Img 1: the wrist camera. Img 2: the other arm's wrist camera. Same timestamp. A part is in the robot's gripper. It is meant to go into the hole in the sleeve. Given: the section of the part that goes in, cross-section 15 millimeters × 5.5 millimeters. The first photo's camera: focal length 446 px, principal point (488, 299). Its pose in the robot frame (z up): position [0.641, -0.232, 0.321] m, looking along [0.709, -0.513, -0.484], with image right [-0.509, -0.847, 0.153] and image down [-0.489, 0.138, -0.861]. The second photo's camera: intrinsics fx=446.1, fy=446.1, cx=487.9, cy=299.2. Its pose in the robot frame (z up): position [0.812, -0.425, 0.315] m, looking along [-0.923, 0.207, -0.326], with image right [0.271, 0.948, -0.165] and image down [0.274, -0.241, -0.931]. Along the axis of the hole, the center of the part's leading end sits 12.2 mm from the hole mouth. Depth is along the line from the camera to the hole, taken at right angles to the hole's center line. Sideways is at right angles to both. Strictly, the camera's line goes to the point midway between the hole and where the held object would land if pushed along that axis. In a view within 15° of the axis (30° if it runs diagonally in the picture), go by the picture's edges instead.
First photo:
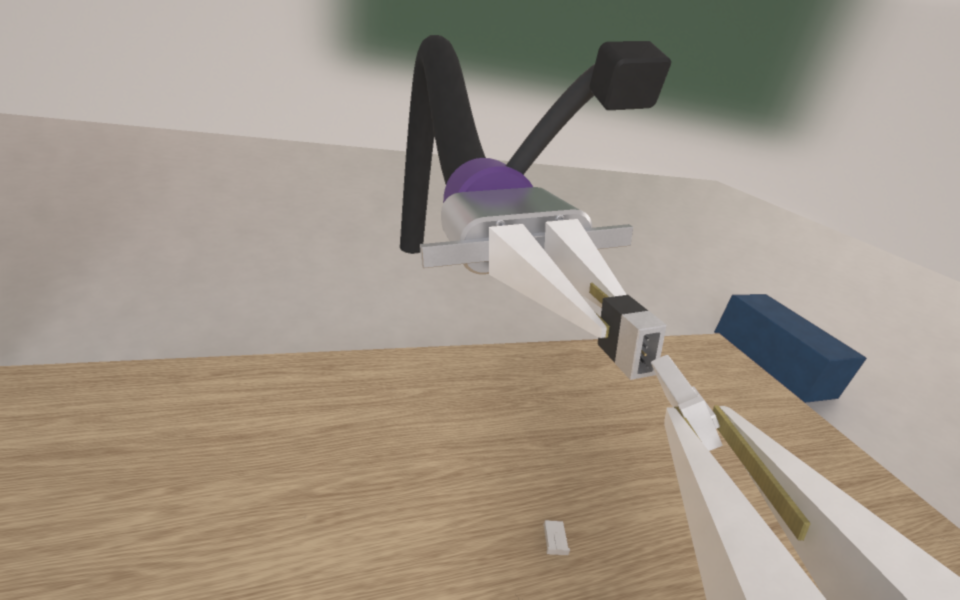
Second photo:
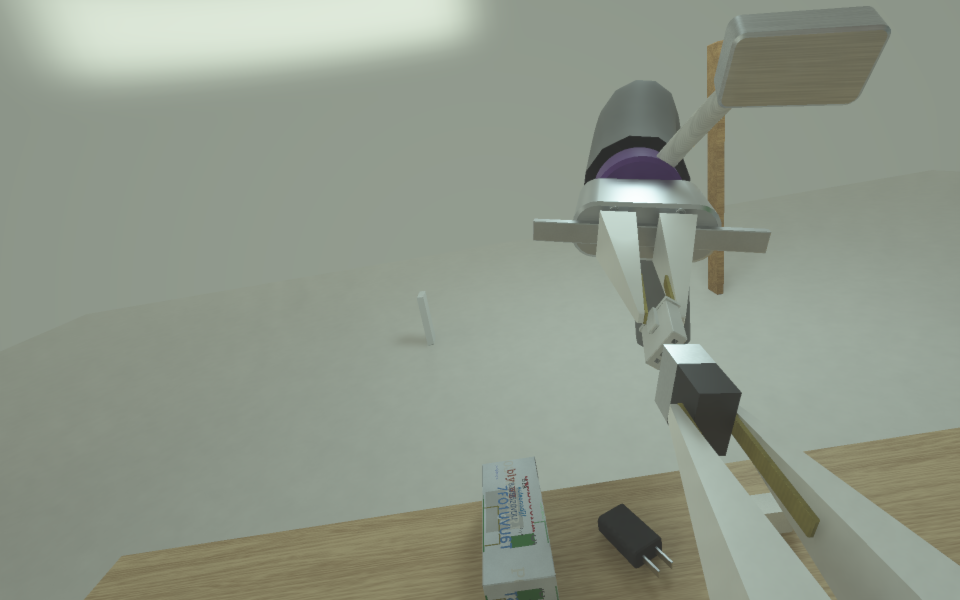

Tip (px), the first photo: (666, 375)
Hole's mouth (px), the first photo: (648, 353)
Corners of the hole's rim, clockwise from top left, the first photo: (643, 334), (660, 331), (653, 371), (637, 374)
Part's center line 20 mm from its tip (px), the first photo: (695, 418)
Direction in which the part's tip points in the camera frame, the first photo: [-0.02, -0.41, 0.91]
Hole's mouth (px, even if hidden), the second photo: (675, 372)
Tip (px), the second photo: (665, 351)
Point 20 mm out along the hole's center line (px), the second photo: (652, 339)
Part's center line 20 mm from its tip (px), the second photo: (660, 321)
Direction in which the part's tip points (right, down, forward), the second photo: [-0.24, 0.45, -0.86]
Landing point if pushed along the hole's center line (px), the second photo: (680, 372)
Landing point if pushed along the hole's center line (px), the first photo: (644, 354)

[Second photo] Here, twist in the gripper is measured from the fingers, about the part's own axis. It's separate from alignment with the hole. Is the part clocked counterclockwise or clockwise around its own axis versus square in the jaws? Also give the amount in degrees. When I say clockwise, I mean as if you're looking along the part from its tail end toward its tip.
Counterclockwise, 27.1°

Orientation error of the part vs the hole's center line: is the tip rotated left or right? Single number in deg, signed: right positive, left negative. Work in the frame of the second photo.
-13.0

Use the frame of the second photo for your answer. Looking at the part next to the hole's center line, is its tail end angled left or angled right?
Right

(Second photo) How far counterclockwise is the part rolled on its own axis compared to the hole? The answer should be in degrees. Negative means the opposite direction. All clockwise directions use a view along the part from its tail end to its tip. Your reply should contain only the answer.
27.1

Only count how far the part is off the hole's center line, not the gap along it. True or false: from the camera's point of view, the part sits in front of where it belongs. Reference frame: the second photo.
False

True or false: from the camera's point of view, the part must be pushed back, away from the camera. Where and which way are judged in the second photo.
False
